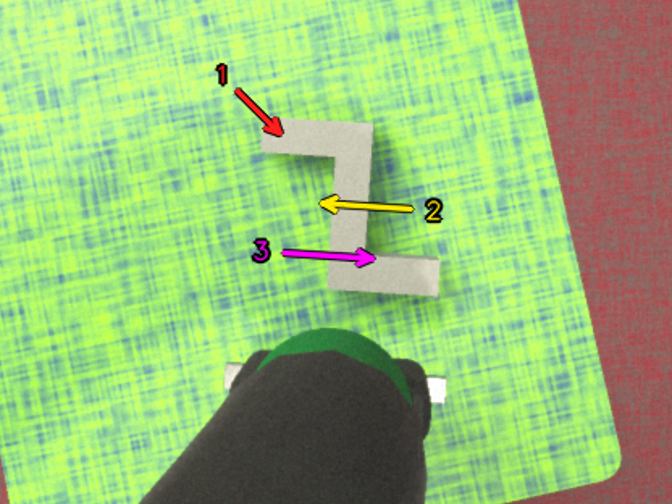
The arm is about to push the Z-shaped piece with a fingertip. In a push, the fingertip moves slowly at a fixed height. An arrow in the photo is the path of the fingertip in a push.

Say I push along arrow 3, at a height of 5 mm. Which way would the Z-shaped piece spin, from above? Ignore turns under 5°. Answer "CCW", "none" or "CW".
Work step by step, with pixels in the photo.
The push goes from [284, 252] to [371, 258].
In the photo, it goes mostly right.
The center of mass is at [350, 205].
The push's line passes below the center of mass.
Pushing right, below the center of mass, turns it counterclockwise.
Answer: CCW
